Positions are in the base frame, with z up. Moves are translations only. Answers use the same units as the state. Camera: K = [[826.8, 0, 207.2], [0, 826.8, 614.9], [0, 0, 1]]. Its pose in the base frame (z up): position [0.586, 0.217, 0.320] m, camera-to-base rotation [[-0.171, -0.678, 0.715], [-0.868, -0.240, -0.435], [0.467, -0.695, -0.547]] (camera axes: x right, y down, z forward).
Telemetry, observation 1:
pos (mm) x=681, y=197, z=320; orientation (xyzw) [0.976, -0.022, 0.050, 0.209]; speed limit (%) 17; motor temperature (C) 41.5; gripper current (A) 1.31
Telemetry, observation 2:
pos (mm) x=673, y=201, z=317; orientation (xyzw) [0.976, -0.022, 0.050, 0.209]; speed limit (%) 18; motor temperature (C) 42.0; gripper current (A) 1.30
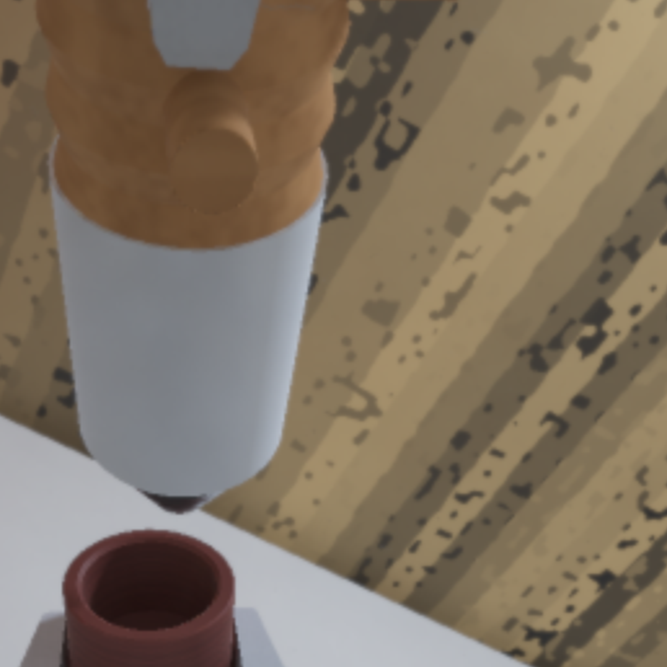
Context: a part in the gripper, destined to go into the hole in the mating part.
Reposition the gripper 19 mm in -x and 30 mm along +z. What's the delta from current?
x=-19, y=0, z=30
